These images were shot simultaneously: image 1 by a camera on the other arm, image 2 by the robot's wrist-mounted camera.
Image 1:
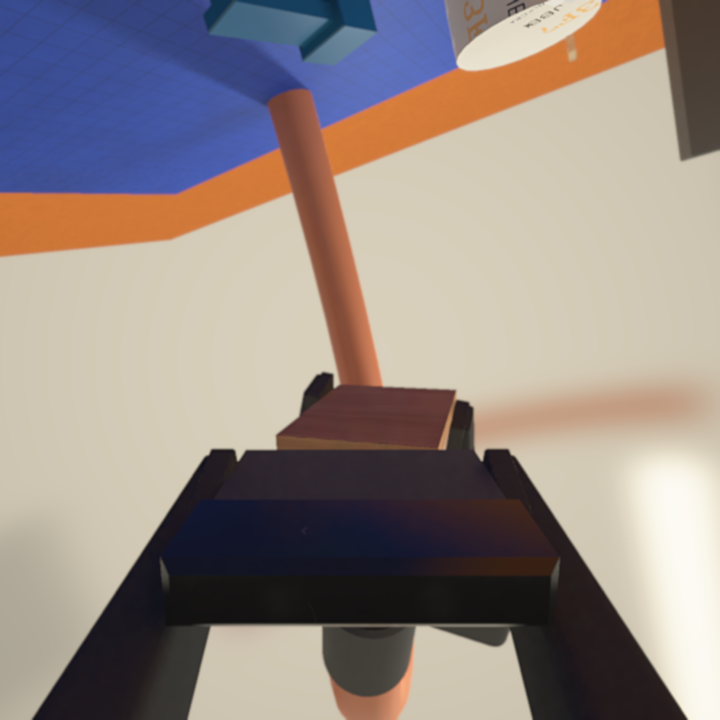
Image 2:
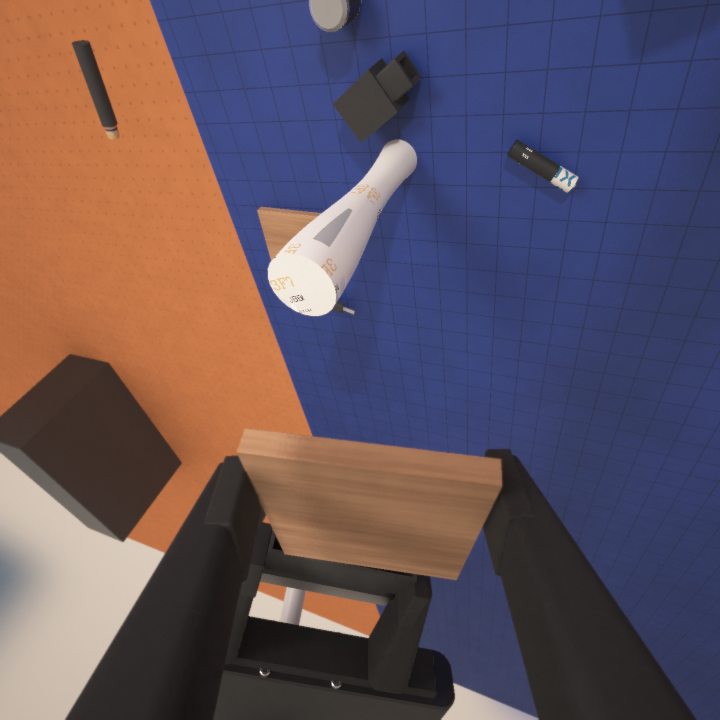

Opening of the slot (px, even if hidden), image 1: [359, 466]
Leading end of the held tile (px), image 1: [353, 449]
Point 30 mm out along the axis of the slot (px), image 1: [359, 430]
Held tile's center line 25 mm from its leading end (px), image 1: [371, 425]
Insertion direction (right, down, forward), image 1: [0.00, 0.18, -0.98]
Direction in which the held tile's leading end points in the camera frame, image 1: [-0.27, 0.20, -0.94]
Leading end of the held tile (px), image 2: [370, 557]
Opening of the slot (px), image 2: [345, 554]
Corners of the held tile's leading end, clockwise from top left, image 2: [289, 536], [456, 560], [456, 580], [284, 554]
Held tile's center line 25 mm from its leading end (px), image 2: [369, 531]
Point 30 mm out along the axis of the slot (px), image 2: [364, 534]
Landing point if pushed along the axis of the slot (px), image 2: [348, 576]
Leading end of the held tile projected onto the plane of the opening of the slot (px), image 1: [351, 494]
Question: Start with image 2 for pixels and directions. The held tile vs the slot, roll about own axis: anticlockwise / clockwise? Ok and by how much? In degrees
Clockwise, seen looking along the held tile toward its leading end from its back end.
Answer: 1.4° clockwise
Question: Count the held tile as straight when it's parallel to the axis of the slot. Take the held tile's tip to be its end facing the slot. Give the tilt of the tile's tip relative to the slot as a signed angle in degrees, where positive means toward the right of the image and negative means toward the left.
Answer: +15.4°
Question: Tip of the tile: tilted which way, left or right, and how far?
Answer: 15.4° to the right
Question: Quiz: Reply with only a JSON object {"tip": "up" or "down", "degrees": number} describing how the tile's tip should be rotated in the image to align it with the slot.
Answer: {"tip": "up", "degrees": 3.9}
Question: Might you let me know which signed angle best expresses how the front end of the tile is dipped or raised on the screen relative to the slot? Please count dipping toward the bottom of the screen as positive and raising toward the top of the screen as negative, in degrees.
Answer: +3.9°
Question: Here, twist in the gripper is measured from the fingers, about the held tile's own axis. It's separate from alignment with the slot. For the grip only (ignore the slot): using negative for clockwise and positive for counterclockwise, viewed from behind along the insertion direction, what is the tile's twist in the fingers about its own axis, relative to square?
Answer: -9.4°
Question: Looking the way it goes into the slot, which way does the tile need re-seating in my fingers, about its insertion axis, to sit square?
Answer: Counterclockwise
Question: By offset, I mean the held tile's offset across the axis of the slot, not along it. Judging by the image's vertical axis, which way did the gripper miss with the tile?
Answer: Down
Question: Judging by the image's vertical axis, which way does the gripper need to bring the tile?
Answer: Up
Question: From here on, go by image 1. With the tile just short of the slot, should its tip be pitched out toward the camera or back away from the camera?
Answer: Out toward the camera
